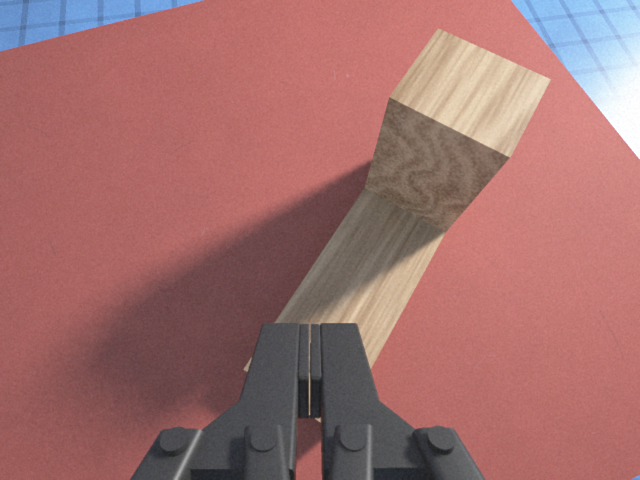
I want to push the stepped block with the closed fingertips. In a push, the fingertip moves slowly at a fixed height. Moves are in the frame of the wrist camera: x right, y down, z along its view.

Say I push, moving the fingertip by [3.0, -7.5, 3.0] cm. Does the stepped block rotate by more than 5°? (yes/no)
yes
